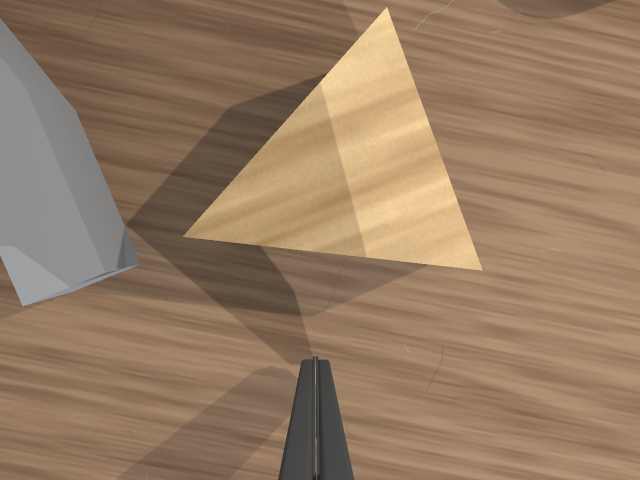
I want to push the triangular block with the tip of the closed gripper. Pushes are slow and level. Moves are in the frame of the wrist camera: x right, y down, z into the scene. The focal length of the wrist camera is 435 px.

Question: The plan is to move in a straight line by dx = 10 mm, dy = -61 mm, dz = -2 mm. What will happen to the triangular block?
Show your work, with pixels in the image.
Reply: The push goes from [315, 372] to [346, 176].
In the image, it goes mostly up.
The center of mass is at [346, 179]. Projected to the push's height, it's at [343, 182].
The push's line passes through the center of mass.
Pushing up, through the center of mass, slides it with almost no turn.
Answer: It slides along with almost no turn.

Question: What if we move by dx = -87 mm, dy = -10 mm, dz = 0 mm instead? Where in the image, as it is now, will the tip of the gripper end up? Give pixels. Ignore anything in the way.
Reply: [36, 339]
